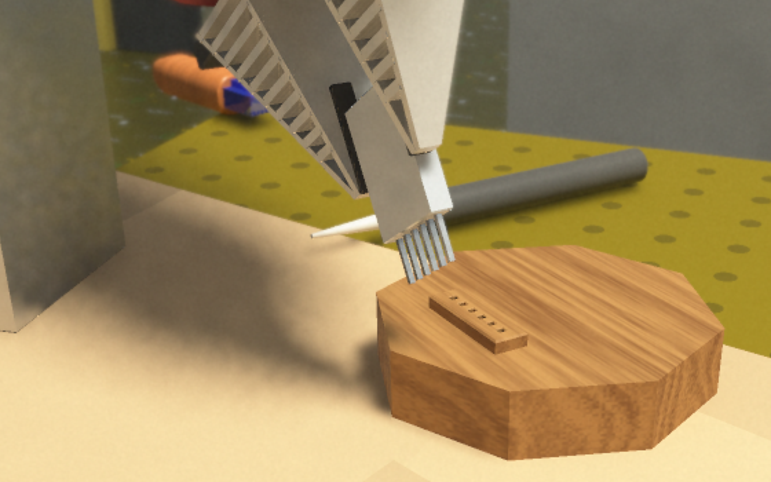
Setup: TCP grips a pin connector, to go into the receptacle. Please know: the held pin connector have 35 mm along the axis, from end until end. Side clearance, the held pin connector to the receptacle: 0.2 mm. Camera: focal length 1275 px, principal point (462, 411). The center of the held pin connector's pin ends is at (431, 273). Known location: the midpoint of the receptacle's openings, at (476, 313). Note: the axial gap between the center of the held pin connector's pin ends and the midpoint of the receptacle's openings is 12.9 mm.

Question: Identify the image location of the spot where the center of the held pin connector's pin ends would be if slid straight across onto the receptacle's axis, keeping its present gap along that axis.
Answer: (477, 252)
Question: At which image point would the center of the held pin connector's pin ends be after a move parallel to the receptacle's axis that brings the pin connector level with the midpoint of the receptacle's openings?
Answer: (431, 335)
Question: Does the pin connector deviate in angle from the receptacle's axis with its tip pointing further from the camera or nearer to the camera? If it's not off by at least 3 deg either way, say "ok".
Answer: Nearer
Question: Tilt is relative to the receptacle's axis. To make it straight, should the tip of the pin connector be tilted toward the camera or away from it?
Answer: The tip should be tilted 30° away from the camera.
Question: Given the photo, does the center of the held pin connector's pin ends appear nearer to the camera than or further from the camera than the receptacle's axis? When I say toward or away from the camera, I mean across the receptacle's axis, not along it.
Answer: Nearer
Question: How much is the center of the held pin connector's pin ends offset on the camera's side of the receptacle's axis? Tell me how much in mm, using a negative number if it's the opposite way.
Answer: 10
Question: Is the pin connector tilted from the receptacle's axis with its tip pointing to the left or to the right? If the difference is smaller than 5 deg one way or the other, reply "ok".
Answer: Right
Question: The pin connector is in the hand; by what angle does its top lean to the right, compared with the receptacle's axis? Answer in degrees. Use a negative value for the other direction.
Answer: -17
